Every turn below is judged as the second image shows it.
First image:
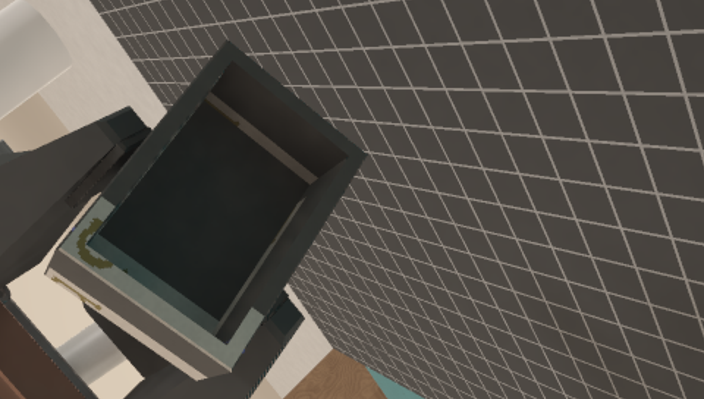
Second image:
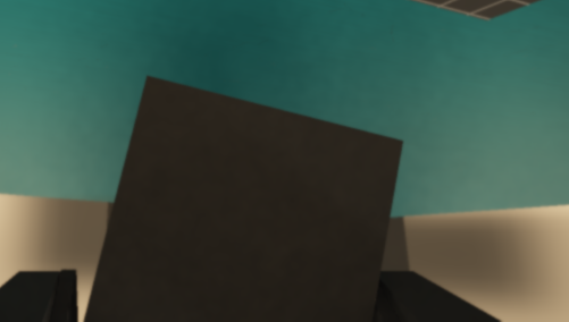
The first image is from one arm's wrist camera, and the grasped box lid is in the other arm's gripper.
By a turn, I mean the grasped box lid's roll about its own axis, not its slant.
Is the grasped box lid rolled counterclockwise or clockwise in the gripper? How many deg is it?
Clockwise, 14°
